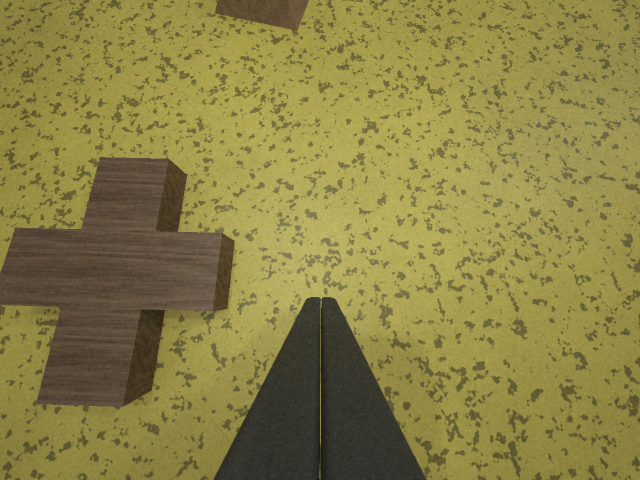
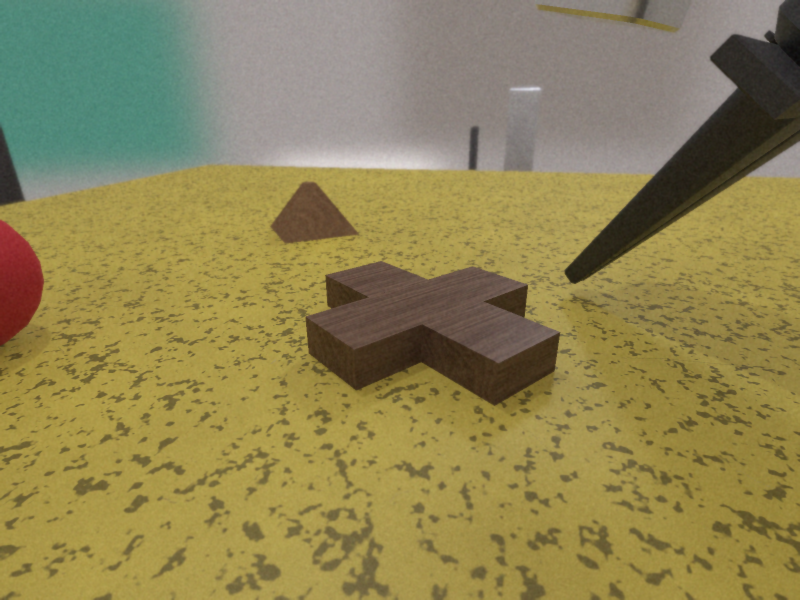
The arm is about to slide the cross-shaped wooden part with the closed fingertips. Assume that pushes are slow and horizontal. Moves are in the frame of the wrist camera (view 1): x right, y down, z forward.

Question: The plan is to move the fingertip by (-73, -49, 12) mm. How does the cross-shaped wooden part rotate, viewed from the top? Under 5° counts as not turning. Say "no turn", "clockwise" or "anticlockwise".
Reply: anticlockwise

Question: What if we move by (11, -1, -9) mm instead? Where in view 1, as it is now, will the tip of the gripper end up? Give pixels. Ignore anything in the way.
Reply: (352, 307)

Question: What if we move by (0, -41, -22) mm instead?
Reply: (321, 178)

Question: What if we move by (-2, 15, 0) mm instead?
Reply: (315, 342)

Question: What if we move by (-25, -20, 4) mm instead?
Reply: (257, 250)

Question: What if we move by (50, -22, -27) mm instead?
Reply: (512, 246)
